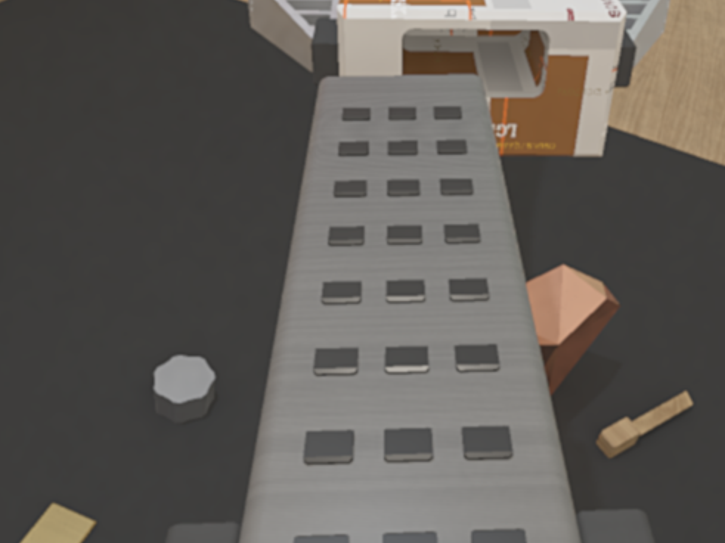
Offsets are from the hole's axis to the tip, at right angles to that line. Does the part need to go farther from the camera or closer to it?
Farther from the camera, by 2 mm.

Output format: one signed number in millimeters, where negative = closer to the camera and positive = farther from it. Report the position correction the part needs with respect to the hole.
2

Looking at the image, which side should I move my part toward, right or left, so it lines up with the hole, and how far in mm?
Right, 16 mm

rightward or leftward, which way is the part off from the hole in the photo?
leftward

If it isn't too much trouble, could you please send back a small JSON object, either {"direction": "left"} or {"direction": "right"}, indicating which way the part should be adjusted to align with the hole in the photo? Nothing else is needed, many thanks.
{"direction": "right"}
